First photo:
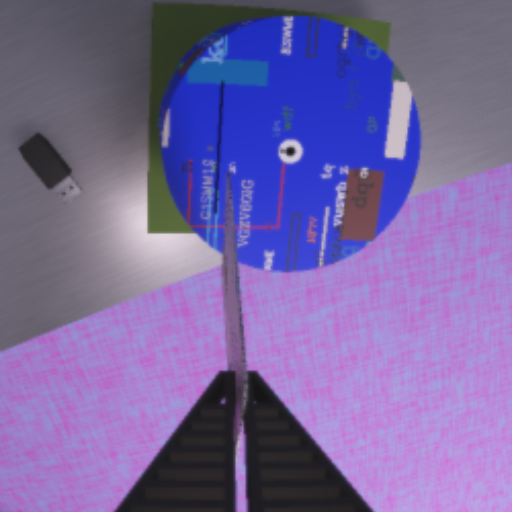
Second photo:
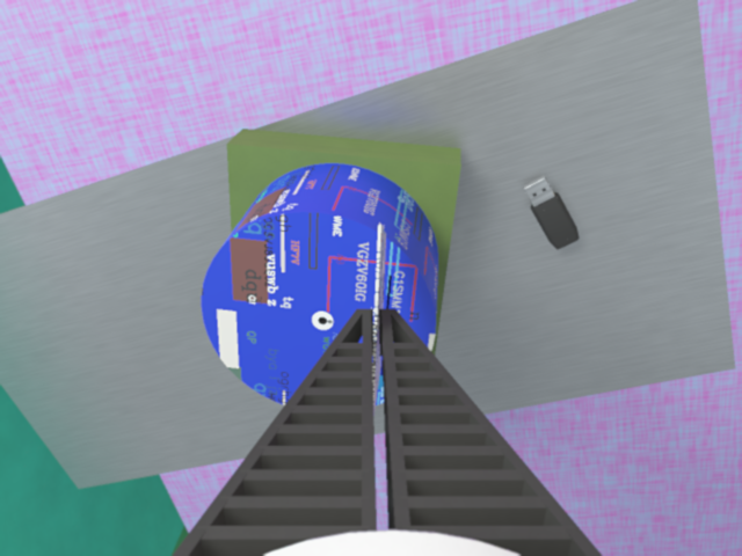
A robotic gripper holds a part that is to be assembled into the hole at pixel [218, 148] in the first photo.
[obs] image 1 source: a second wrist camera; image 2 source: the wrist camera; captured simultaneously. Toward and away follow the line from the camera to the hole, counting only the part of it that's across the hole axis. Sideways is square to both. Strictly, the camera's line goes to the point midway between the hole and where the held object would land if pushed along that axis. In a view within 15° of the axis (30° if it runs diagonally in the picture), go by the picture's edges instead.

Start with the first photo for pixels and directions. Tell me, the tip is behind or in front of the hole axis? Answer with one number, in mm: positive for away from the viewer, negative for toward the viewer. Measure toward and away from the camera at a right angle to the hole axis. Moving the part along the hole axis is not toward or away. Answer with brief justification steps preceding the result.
The first photo: tip at (225, 224), hole at (218, 148)
The second photo: tip at (382, 301), hole at (385, 327)
Let g be the gap along the axis, d the offset away from the first photo's camera, and s the offset to the right in the first photo
s ≈ -10.2 mm
In the first photo it looks 25.9 mm out along the axis: 0.22 g + 0.97 d + 0.09 s = 25.9
In the second photo it looks -10.4 mm out along the axis: 0.55 g - 0.72 d + 0.43 s = -10.4
Solving: g = 19.5 mm, d = 23.2 mm
So: 23.2
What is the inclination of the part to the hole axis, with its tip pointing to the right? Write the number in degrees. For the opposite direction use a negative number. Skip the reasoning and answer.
14
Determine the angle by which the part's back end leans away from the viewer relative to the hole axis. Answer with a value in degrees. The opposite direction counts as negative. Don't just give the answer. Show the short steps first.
Tip at (225, 224)
50 mm back along its center line: (233, 332)
If it were straight, that would be at (245, 275)
The difference has a component of 54.8 px away from the viewer
At about 2.83 px/mm, that's 54.8 / 2.83 = 19.4 mm
Its back end leans asin(19.4 / 50) = 23° that way, so its tip points toward the viewer
So: 23
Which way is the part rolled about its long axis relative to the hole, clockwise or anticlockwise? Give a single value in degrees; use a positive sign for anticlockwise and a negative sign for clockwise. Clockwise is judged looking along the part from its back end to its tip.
3
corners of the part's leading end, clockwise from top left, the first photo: (226, 172), (229, 172), (223, 268), (221, 268)
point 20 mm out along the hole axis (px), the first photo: (225, 159)
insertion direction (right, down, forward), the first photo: [-0.12, -0.50, 0.86]
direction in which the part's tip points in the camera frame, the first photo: [-0.05, -0.83, 0.55]
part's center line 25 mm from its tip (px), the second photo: (380, 306)
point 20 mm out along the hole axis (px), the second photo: (381, 353)
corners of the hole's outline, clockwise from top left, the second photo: (388, 277), (391, 277), (383, 374), (380, 373)
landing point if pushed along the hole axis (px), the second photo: (386, 278)
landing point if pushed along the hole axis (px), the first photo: (219, 209)
